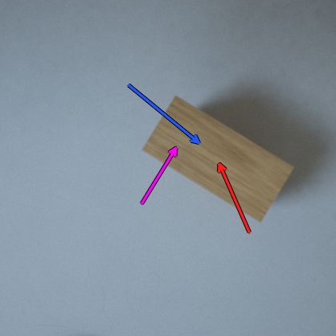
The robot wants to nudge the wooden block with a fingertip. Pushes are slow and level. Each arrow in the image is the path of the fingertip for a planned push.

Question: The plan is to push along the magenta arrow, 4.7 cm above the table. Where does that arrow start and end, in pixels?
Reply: From [142, 202] to [175, 148]

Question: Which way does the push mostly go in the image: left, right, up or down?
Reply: up

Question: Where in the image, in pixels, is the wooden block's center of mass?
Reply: [217, 160]

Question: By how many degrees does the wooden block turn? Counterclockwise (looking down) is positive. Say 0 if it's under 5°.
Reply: -21
